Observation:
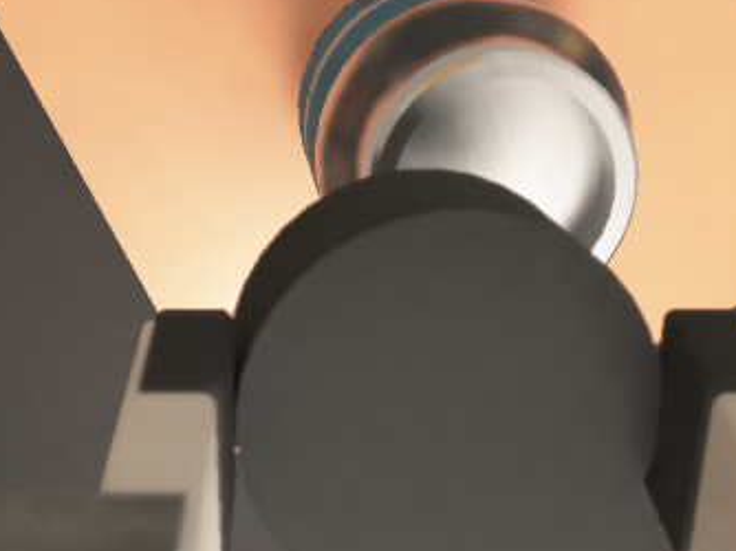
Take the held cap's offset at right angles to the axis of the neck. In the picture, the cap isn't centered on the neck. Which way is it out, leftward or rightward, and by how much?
Leftward, 20.5 mm
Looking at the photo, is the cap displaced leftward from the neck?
Yes
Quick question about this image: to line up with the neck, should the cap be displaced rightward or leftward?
It should be displaced rightward.
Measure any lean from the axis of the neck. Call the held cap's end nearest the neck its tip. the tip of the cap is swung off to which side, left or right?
left
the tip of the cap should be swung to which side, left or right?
right
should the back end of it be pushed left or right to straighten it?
left
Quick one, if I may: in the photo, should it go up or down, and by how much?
Up, 12.2 mm
